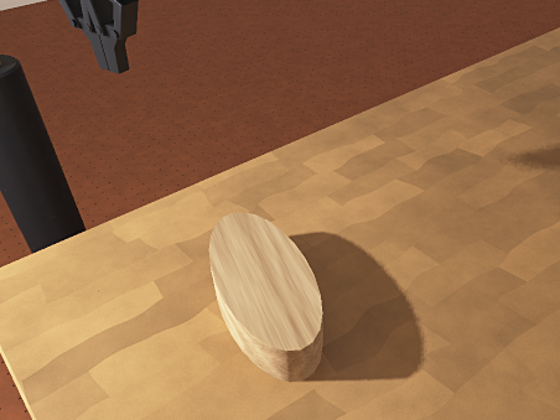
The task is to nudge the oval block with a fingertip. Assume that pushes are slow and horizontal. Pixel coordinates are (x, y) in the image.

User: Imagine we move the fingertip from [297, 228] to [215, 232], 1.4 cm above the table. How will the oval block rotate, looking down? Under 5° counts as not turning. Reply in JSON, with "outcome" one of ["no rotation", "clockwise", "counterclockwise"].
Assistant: {"outcome": "counterclockwise"}
